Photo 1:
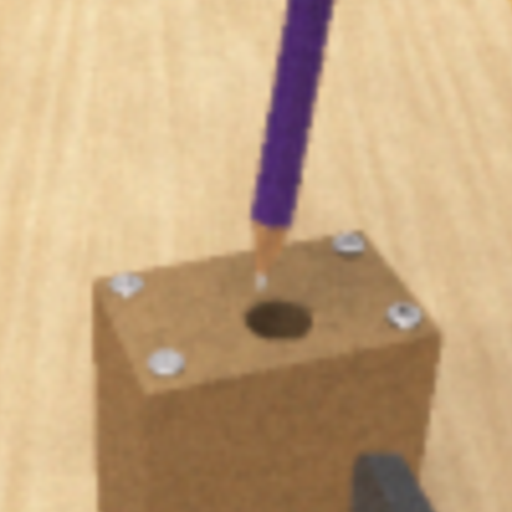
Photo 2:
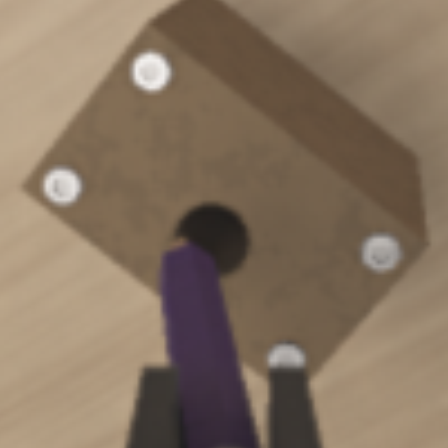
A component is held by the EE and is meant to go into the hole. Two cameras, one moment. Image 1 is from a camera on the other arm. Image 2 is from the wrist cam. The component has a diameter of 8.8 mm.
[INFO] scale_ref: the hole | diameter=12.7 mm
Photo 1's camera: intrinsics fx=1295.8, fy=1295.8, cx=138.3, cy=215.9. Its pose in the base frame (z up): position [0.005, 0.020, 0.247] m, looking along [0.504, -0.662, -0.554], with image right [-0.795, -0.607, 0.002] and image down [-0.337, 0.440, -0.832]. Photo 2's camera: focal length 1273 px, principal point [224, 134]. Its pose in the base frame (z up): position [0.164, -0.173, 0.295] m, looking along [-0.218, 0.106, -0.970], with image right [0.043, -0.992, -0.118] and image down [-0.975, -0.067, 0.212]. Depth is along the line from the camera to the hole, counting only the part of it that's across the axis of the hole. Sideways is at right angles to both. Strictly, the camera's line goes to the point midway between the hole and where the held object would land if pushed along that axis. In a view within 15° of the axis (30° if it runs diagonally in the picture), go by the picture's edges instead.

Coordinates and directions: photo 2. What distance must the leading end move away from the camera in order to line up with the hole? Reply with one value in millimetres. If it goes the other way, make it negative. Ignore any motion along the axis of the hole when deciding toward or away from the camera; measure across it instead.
0.7

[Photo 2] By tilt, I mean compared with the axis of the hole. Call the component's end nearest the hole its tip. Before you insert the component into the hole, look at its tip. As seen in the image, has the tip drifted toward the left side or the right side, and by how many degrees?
The left side, 11 degrees

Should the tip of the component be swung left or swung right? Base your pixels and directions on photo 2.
It should be swung right.

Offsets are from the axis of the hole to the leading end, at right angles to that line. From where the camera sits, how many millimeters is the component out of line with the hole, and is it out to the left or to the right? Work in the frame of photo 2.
4.5 mm, to the left

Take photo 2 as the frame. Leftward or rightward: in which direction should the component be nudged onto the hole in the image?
Rightward
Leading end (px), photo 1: [259, 290]
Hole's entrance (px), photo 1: [278, 317]
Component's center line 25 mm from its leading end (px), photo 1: [281, 164]
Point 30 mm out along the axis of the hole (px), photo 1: [289, 182]
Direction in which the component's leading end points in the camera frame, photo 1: [-0.12, 0.91, 0.40]
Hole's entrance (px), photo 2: [211, 242]
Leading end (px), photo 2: [180, 240]
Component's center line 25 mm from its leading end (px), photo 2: [190, 294]
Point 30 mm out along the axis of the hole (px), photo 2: [184, 304]
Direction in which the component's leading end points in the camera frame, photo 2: [-0.09, -0.22, 0.97]
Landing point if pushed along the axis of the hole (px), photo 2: [187, 226]
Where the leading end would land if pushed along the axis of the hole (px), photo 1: [256, 323]
